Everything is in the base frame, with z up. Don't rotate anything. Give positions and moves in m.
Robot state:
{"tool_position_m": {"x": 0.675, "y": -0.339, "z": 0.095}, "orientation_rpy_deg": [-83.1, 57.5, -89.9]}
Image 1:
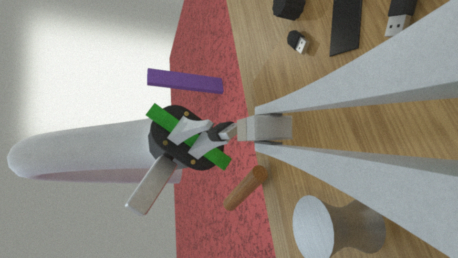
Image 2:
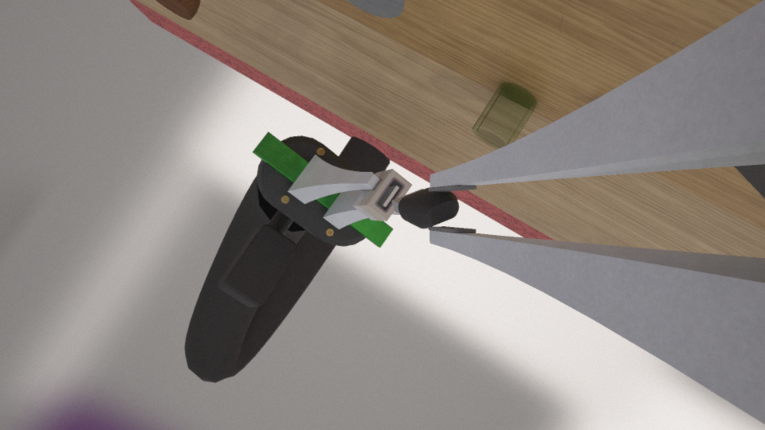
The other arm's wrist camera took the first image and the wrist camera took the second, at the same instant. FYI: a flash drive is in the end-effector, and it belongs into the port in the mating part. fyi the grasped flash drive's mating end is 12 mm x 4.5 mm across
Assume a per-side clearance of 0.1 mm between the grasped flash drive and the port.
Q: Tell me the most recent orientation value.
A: [-83.1, 57.5, -89.9]

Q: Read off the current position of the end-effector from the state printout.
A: {"x": 0.675, "y": -0.339, "z": 0.095}

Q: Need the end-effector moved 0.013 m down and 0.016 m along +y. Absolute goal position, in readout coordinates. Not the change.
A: {"x": 0.675, "y": -0.323, "z": 0.082}
